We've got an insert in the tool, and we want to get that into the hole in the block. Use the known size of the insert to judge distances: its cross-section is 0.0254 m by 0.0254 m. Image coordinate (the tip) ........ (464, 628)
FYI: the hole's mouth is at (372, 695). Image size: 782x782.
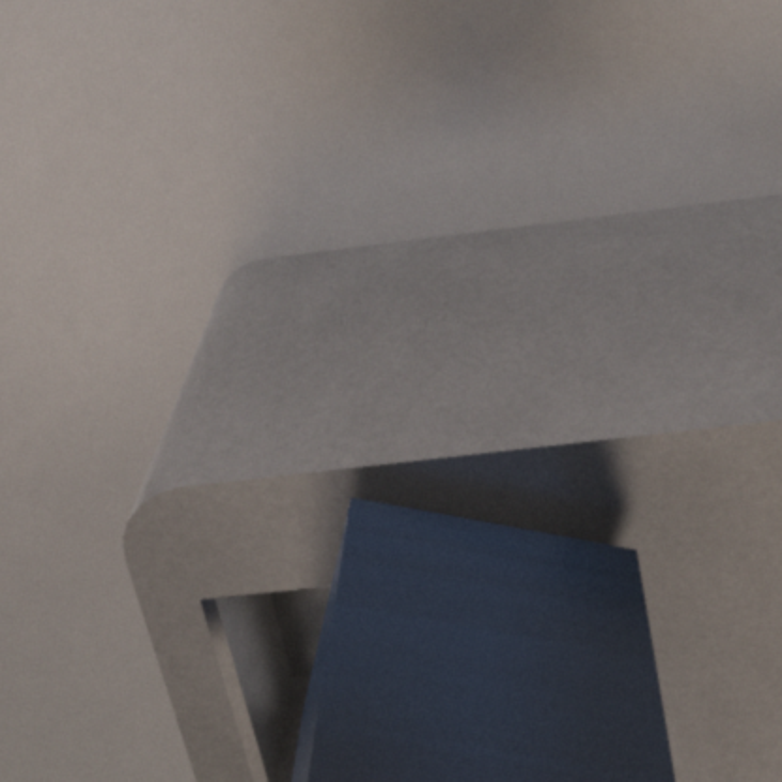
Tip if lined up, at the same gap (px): (370, 713)
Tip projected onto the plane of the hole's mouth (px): (464, 610)
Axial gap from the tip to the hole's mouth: 2 mm
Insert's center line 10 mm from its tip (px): (462, 722)
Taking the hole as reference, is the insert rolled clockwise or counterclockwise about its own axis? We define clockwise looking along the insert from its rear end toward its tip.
Clockwise
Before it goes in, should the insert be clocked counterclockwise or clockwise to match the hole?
counterclockwise
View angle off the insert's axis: 45.5°
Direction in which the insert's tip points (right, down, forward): [0.02, -0.37, 0.93]
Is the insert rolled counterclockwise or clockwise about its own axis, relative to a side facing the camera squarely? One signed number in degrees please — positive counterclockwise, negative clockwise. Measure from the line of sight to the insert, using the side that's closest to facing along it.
-11.3
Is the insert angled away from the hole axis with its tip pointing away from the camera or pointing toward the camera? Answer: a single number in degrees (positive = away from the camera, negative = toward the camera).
0.0
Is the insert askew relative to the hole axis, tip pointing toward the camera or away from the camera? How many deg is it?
0.0°
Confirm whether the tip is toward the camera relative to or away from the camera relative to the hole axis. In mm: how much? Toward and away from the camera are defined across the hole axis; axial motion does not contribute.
Toward, 11 mm
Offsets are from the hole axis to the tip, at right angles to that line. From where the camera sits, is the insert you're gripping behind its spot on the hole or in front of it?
In front
